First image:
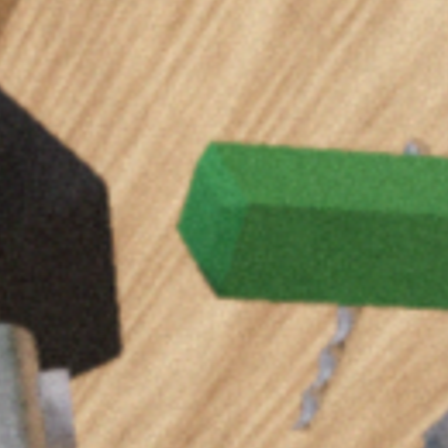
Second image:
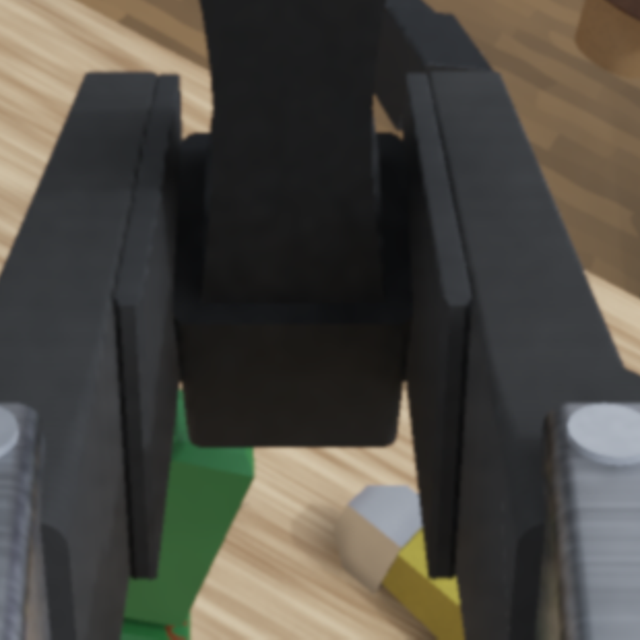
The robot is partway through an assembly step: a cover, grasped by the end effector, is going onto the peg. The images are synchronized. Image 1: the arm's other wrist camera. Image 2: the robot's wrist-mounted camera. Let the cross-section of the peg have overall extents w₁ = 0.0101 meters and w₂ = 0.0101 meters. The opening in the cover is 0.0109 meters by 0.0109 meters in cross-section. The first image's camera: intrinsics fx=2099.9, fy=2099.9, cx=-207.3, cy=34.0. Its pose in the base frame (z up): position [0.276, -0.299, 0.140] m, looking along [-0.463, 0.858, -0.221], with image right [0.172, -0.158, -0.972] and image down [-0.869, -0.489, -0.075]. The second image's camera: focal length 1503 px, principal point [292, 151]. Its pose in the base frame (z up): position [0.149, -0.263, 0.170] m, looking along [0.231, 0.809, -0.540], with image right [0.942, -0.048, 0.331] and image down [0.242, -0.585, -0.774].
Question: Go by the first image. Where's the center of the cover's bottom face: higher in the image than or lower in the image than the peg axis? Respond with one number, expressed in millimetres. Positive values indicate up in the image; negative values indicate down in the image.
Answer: -0.3
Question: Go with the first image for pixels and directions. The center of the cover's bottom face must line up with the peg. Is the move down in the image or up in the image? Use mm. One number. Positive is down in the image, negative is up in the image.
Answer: -0.3
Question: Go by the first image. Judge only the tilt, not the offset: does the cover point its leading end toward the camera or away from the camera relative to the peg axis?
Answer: Away
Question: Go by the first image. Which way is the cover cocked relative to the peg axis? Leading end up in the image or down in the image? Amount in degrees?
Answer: Up, 26°
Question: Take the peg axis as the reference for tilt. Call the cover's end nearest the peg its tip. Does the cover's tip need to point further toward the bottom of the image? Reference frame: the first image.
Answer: Yes
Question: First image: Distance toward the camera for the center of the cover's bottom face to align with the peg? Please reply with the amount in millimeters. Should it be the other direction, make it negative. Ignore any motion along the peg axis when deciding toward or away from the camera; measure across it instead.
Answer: -6.1
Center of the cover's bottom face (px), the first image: [54, 213]
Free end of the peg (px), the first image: [198, 218]
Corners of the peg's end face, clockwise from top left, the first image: [196, 161], [223, 206], [201, 275], [175, 228]
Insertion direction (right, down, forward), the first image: [0.97, 0.07, 0.22]
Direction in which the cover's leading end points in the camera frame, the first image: [0.88, -0.36, 0.30]
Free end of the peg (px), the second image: [211, 420]
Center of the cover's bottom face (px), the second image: [292, 356]
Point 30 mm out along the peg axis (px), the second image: [310, 198]
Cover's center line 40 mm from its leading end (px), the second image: [292, 84]
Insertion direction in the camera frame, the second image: [-0.33, 0.77, 0.54]
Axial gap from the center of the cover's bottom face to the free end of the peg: 15.6 mm
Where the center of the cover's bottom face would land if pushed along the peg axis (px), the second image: [240, 466]
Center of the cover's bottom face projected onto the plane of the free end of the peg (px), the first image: [228, 223]
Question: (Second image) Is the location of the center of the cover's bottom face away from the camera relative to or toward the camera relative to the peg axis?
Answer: Toward
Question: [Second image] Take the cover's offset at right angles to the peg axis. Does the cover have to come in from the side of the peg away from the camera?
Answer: No
